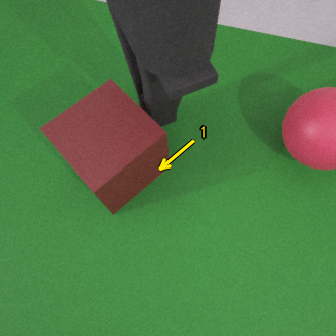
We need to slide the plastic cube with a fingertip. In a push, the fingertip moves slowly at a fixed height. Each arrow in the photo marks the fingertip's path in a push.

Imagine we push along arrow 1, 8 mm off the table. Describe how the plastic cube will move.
It slides, and turns clockwise by about 20° (seen from above).
